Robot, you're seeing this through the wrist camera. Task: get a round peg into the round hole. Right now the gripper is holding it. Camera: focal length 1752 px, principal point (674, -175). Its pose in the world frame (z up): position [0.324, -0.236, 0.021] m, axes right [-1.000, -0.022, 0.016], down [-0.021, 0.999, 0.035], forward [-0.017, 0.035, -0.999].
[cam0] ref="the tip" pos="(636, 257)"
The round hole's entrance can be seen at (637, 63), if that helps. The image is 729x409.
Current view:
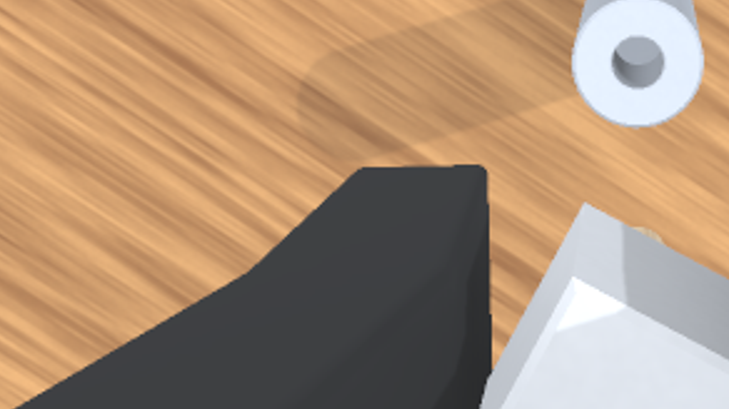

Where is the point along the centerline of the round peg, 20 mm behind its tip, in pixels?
(634, 342)
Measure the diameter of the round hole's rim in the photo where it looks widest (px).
52
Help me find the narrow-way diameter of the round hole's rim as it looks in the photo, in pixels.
51
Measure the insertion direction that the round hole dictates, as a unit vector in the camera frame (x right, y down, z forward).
[-0.02, -0.04, 1.00]
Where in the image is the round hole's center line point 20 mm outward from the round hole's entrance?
(636, 97)
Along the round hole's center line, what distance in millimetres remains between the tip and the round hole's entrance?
Unclear when looking along the axis: probably 52 to 73 mm. A look from the side would settle it.
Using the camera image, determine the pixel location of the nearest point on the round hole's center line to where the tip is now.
(633, 224)
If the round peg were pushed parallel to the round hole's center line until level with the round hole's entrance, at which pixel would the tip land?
(639, 84)
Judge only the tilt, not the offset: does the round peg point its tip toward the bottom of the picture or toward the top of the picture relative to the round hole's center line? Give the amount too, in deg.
1° down
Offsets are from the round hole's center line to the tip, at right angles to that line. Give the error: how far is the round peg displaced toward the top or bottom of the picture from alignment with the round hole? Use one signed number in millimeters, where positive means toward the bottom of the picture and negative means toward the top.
+2.4 mm
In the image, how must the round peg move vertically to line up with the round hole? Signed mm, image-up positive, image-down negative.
+2.4 mm
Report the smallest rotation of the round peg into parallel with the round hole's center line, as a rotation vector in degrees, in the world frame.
[-1, 0, 0]
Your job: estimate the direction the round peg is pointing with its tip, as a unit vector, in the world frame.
[0.00, 0.02, -1.00]
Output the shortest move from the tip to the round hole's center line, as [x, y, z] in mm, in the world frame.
[0.3, -2.4, 0.0]
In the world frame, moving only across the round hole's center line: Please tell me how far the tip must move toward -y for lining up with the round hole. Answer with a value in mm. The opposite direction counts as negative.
2.4
